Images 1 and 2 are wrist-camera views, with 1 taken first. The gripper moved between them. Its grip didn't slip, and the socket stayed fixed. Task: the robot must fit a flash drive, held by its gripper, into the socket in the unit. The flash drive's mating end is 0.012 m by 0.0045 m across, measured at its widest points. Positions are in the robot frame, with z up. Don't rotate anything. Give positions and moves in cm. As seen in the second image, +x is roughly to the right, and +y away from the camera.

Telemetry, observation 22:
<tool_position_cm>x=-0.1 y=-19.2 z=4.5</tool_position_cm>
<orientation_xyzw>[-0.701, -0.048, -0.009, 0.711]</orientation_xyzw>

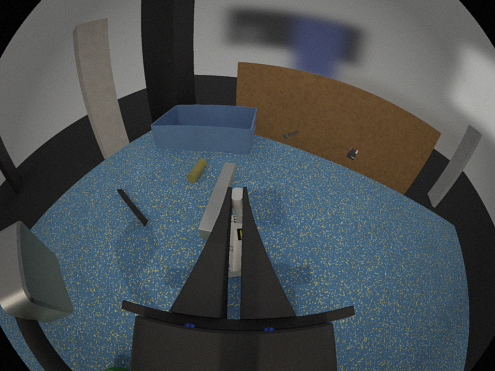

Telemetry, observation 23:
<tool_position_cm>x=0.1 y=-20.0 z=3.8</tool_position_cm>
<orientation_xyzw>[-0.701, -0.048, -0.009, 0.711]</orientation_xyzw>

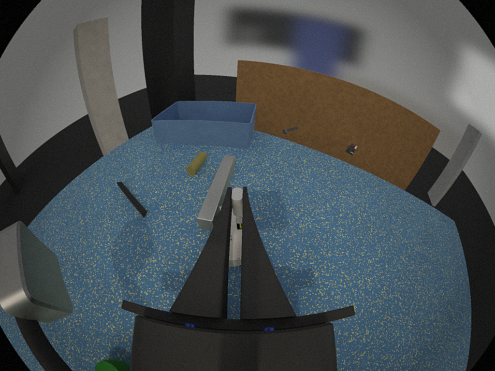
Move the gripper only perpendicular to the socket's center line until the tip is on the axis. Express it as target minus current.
x=0.0 y=0.0 z=0.0
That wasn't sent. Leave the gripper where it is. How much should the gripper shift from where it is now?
x=0.0 y=0.0 z=0.0
